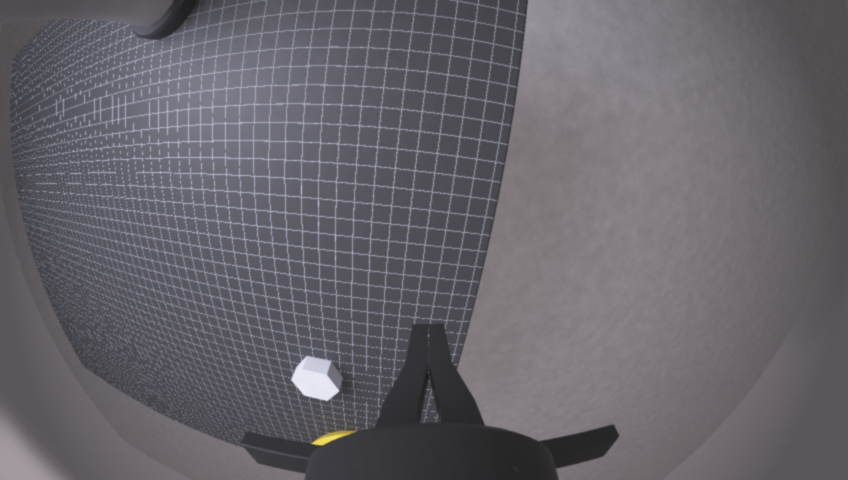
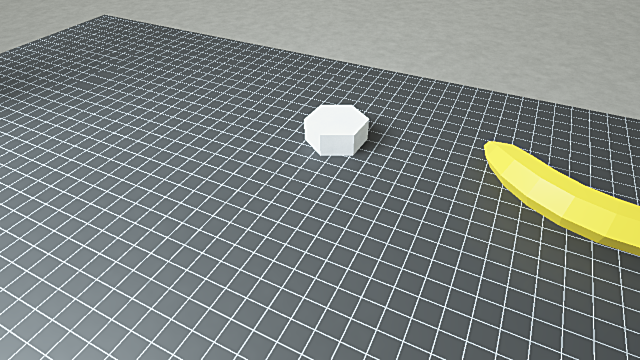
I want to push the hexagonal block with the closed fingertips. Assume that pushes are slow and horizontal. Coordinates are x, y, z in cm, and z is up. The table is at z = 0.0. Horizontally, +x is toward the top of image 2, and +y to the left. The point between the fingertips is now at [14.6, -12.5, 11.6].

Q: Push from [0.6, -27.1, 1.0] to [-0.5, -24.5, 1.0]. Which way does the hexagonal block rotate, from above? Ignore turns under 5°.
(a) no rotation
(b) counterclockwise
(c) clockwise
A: b
